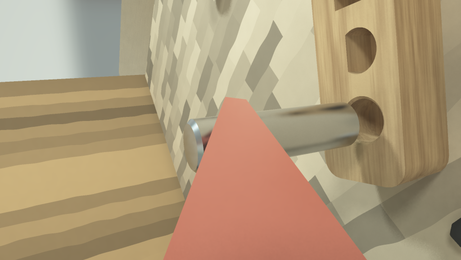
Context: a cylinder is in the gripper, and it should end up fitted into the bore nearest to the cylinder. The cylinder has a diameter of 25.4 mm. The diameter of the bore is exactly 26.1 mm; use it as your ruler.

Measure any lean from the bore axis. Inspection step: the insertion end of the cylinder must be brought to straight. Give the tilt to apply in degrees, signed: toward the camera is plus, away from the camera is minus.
-3.1°

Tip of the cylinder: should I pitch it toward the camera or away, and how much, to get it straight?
Away, 3.1°

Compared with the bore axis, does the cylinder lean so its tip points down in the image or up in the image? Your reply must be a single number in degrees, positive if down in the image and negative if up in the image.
0.9

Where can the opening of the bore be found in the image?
(362, 121)

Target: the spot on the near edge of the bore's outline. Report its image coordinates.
(381, 117)

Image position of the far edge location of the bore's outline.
(345, 123)

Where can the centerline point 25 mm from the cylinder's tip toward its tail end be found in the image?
(309, 129)

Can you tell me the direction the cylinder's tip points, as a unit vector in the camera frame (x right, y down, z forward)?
[0.91, -0.12, 0.40]

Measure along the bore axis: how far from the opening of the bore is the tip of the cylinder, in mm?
14.3 mm

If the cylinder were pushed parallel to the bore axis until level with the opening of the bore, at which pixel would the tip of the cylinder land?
(362, 121)
